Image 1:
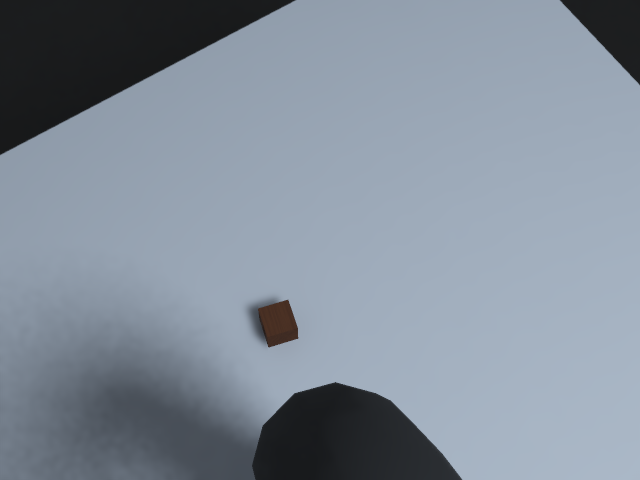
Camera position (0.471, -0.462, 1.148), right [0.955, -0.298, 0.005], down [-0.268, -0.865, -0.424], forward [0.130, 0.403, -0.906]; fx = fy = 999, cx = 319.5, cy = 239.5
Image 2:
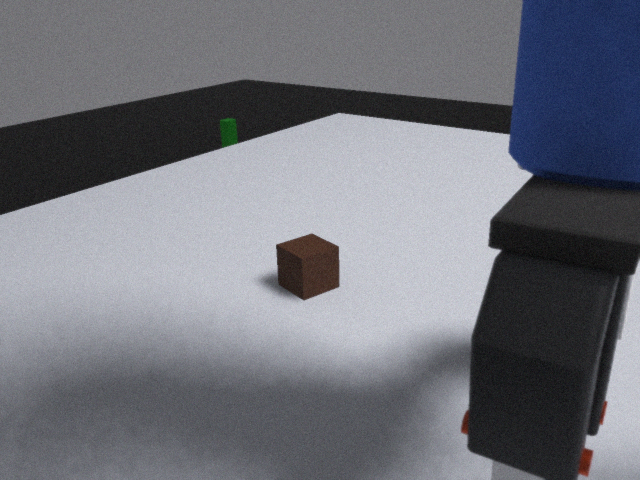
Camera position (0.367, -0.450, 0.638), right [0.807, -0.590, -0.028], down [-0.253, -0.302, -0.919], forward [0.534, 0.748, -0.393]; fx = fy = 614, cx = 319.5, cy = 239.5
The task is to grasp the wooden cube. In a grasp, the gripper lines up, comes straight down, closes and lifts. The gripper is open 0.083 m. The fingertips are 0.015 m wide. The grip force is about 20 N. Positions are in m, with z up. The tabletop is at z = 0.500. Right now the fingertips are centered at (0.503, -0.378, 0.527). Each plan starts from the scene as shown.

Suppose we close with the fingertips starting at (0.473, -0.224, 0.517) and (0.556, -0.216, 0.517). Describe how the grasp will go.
It's held firmly, and lifts cleanly.

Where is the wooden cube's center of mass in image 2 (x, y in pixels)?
(308, 265)

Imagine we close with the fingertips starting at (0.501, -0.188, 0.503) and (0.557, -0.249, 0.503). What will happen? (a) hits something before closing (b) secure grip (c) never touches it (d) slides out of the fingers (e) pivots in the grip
d

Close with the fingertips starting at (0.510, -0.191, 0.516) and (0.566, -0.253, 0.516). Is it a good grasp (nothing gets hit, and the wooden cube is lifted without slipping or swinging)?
No

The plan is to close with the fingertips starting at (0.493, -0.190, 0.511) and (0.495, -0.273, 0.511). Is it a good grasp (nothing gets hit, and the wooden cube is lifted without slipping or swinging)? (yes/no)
no

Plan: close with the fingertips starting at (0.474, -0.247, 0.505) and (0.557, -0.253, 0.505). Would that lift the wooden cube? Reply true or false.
false

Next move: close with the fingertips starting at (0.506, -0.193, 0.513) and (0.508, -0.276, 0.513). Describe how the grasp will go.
It's held firmly, and lifts cleanly.

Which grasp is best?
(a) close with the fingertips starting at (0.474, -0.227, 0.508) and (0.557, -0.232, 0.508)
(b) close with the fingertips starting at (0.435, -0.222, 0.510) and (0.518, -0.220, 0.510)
(a)
